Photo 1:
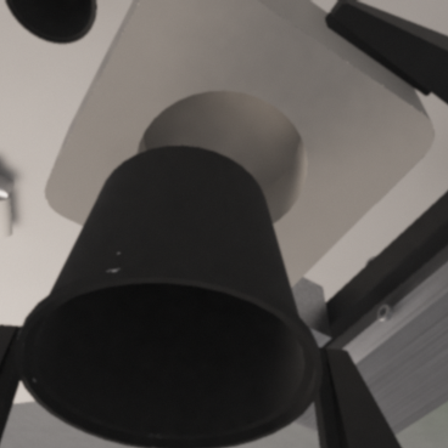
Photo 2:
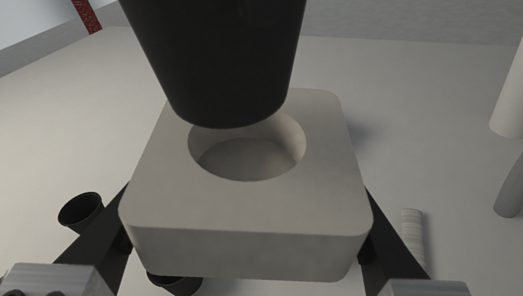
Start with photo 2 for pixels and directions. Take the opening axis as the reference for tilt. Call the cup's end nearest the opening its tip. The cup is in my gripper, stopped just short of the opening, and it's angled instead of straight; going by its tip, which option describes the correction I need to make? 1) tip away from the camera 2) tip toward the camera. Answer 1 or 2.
2
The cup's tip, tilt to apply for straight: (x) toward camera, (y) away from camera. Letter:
x
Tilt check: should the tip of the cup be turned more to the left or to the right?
left
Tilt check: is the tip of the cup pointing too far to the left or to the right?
right
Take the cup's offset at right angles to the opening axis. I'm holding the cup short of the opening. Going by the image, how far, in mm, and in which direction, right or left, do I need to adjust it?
5.4 mm, right
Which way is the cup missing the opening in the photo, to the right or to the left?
It's missing it to the left.
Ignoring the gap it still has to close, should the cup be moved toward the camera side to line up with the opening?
Yes
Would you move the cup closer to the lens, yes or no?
Yes
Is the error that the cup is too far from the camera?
Yes
